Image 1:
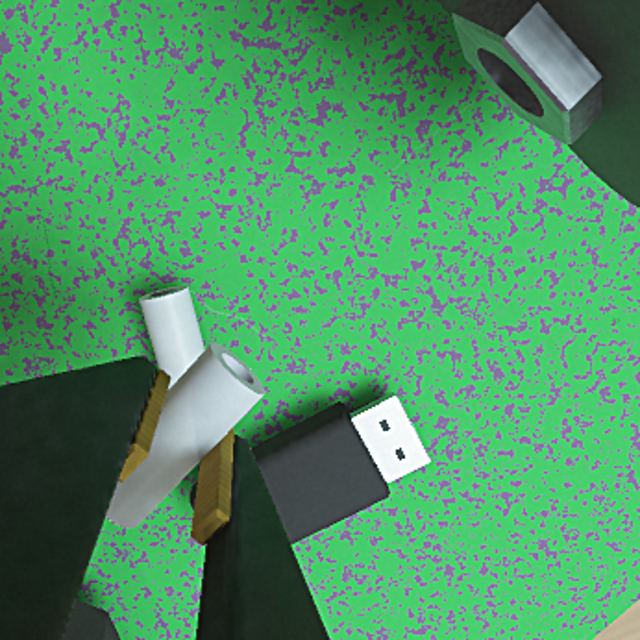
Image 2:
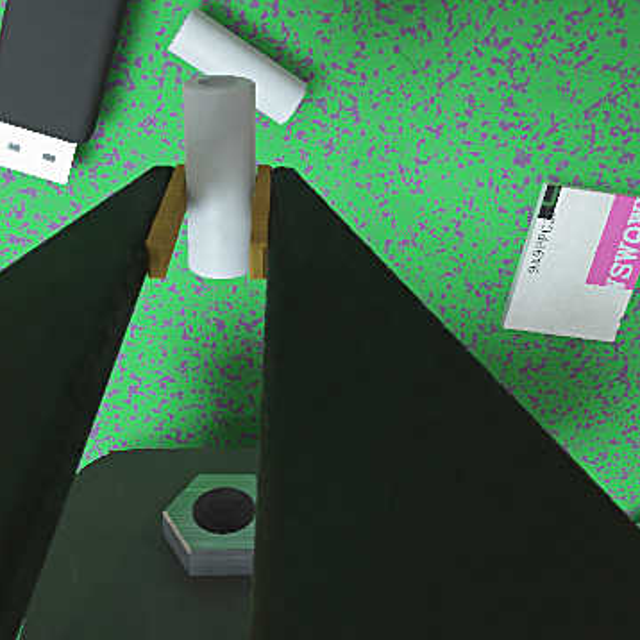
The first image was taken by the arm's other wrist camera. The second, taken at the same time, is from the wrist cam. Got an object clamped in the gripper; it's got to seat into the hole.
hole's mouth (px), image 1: (510, 83)
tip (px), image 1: (238, 368)
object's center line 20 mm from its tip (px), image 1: (129, 484)
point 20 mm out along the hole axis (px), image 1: (371, 230)
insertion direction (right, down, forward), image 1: [0.68, -0.68, -0.28]
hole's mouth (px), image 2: (224, 509)
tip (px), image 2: (222, 263)
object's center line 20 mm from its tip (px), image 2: (219, 112)
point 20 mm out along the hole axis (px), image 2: (222, 398)
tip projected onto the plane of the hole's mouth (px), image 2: (225, 514)
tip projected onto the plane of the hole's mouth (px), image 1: (510, 80)

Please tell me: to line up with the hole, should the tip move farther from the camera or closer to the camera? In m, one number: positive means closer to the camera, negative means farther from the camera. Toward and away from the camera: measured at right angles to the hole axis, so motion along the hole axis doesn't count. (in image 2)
-0.0009
